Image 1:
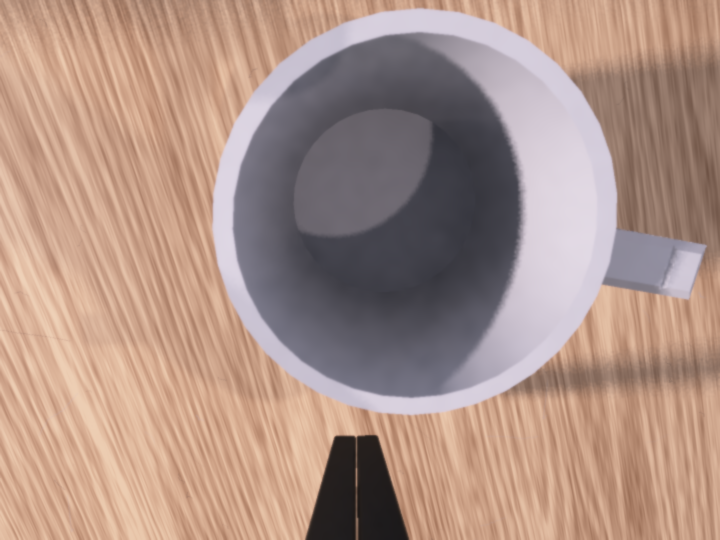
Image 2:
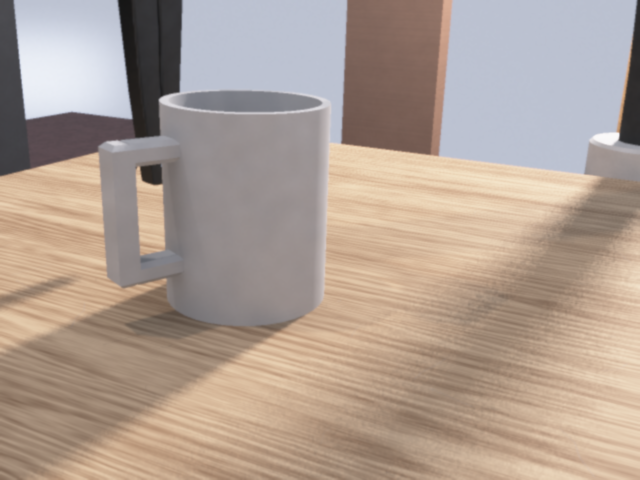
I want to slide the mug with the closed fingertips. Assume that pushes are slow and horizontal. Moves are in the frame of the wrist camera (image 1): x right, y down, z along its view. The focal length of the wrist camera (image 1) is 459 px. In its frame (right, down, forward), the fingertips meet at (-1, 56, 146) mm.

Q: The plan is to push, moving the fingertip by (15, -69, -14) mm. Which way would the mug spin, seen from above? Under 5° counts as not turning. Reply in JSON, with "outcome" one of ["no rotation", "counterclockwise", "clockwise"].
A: {"outcome": "no rotation"}

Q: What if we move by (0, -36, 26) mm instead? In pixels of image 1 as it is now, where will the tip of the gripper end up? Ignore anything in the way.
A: (356, 324)

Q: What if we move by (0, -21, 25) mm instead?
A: (356, 365)
